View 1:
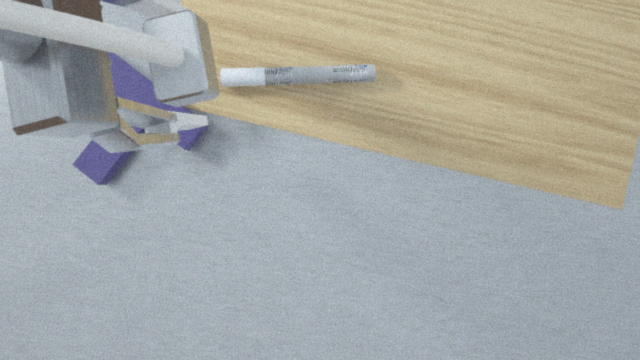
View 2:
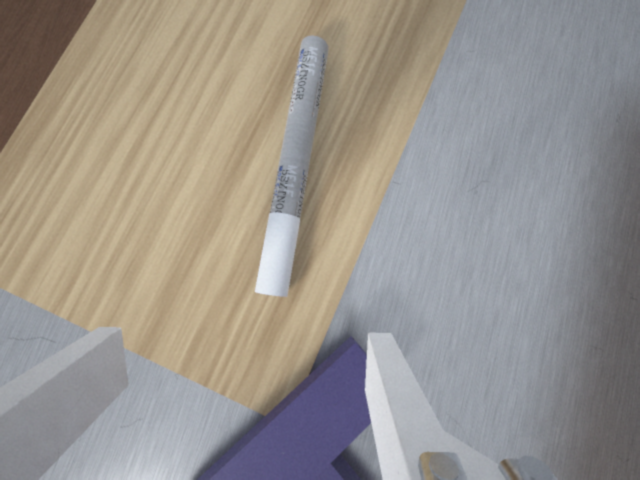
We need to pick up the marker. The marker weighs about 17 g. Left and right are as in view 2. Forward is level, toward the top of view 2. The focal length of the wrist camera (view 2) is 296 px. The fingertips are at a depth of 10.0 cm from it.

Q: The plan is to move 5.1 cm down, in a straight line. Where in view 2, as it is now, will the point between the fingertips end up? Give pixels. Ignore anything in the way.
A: [270, 334]

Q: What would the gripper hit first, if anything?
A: The T-shaped plastic piece

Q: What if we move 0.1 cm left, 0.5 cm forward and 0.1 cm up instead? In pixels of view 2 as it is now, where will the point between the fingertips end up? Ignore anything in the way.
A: [241, 346]

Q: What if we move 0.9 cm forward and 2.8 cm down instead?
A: [262, 322]

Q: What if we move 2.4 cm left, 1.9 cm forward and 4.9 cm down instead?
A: [223, 297]

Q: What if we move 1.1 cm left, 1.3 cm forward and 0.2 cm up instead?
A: [211, 322]

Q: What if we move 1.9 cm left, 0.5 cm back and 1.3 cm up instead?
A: [167, 390]

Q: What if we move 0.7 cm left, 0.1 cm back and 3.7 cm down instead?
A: [251, 342]
